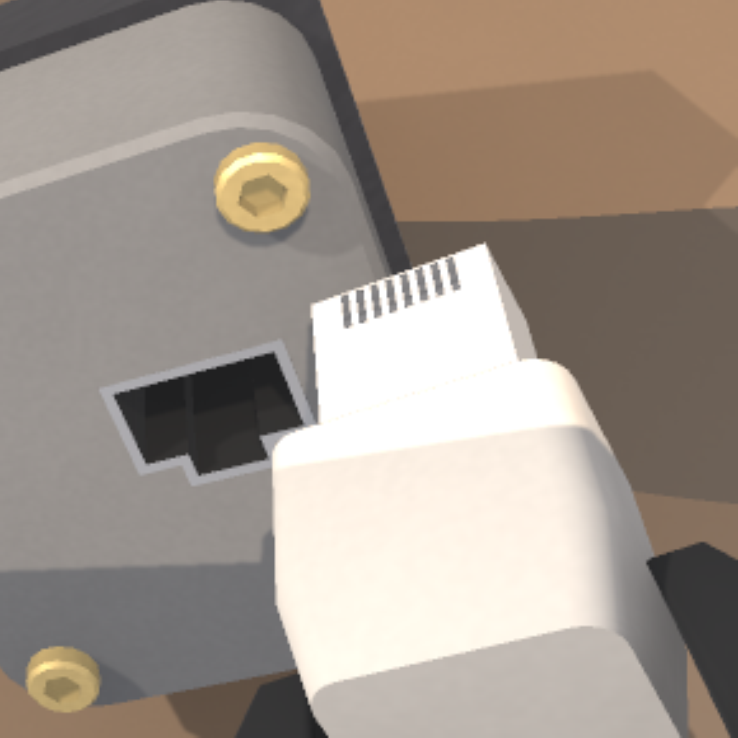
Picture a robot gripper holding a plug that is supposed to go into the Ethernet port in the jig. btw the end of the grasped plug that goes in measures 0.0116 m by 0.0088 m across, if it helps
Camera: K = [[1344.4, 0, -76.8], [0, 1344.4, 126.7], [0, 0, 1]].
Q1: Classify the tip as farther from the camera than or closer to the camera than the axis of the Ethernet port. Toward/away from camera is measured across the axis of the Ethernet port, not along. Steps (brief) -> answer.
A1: Tip at (416, 310), Ethernet port at (208, 409)
Gap along the axis ≈ 2.9 mm
Pushed straight in, it lands at (408, 285)
Its miss has a component of 94.7 px closer to the camera
Scale that way ≈ 11.59 px/mm
Offset = 94.7 / 11.59 = 8.2 mm
So: Closer
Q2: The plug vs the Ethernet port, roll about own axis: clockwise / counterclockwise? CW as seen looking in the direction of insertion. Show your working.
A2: Across its tip, its midline runs from (332, 339) to (505, 280)
Matched to the Ethernet port, that would run from (328, 329) to (509, 290)
So it's rolled about 8° counterclockwise
So: Counterclockwise
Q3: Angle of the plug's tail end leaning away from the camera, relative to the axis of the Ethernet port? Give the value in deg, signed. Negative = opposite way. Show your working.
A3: Tip at (416, 310)
30 mm back along its center line: (487, 694)
If it were straight, that would be at (541, 691)
The difference has a component of 0.6 px farther from the camera
At about 15.04 px/mm, that's 0.6 / 15.04 = 0.0 mm
Its tail end leans asin(0.0 / 30) = 0° that way
So: 0
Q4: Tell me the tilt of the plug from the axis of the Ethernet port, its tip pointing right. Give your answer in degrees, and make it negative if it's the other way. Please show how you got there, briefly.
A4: Tip at (416, 310)
30 mm back along its center line: (487, 694)
If it were straight, that would be at (541, 691)
The difference has a component of 53.5 px left
At about 22.95 px/mm, that's 53.5 / 22.95 = 2.3 mm
Its tail end leans asin(2.3 / 30) = 4° that way, so its tip points right
So: 4
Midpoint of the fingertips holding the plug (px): (486, 637)
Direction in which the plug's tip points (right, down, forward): [0.20, -0.48, 0.85]
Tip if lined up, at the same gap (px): (210, 436)
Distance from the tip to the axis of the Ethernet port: 17.1 mm
